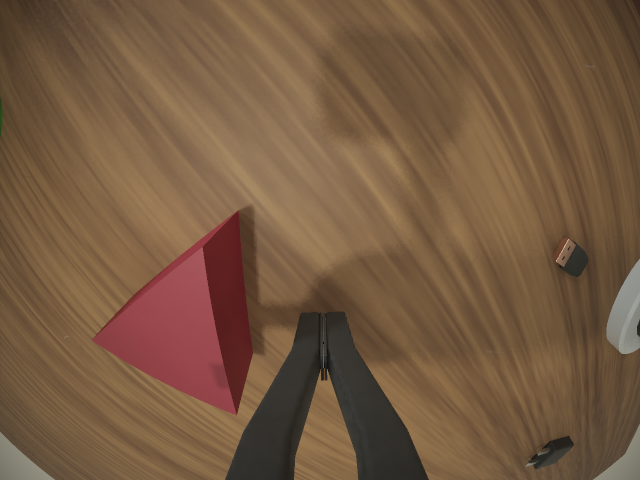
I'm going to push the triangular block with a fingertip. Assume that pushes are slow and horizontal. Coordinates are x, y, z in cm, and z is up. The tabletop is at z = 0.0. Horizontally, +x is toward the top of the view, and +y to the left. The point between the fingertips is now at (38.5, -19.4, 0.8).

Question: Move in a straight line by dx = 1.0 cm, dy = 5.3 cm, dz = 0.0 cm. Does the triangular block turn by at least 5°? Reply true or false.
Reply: false

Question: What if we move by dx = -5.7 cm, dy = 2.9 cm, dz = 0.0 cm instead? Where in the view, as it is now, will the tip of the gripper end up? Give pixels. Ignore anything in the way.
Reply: (270, 402)
